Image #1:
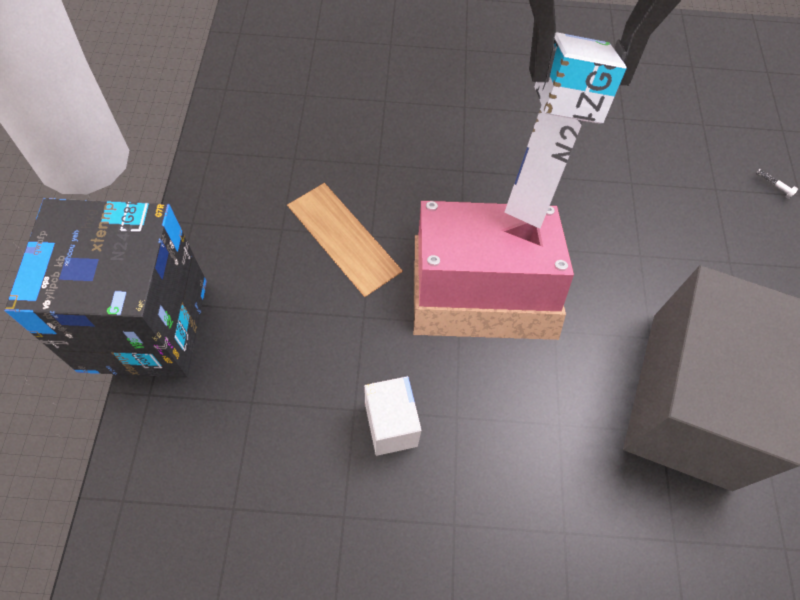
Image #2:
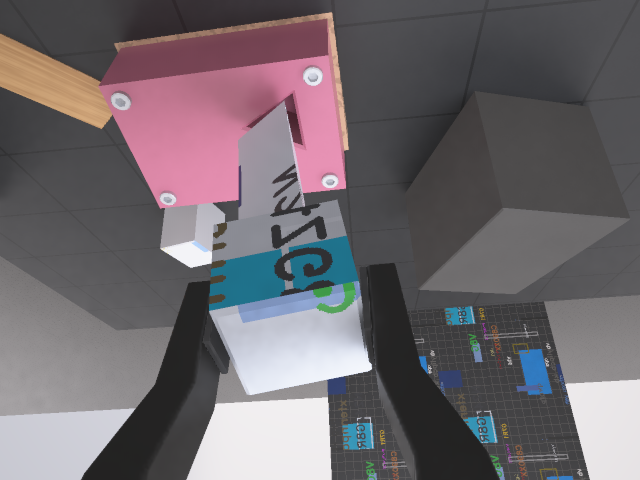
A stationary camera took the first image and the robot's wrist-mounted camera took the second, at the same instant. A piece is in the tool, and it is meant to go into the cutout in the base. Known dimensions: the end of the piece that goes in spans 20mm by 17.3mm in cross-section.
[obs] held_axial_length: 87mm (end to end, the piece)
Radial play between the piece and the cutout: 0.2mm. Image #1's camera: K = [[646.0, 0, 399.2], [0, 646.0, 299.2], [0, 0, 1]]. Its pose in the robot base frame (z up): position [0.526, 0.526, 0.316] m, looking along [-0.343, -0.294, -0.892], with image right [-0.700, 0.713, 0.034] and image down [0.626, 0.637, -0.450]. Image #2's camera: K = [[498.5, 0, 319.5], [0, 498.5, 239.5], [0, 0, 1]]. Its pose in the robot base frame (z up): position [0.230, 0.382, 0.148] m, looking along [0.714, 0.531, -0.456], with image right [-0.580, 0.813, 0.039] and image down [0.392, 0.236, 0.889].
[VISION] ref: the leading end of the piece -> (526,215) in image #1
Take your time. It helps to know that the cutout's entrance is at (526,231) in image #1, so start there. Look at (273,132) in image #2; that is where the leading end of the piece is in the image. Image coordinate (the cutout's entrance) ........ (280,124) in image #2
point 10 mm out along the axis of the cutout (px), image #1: (530,216)
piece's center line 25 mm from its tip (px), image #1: (541,173)
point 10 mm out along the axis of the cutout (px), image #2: (278,141)
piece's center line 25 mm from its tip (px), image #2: (277,174)
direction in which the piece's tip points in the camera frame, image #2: [-0.13, -0.64, 0.76]
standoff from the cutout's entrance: 0.008 m
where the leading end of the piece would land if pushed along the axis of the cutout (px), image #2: (274,118)
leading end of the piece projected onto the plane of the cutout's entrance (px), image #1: (523,228)
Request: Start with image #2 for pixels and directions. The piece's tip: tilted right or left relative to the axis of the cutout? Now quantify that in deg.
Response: 6° left
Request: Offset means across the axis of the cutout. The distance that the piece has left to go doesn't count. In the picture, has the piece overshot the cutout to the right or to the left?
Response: It has overshot to the left.
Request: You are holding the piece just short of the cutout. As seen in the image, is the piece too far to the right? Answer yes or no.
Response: No
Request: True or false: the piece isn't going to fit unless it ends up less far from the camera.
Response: False
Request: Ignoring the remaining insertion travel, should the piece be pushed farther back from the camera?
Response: Yes.
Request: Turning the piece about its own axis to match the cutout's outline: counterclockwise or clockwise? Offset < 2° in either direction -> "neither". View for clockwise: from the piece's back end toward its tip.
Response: neither
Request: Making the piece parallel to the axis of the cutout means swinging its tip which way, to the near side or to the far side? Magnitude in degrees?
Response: 8° to the near side
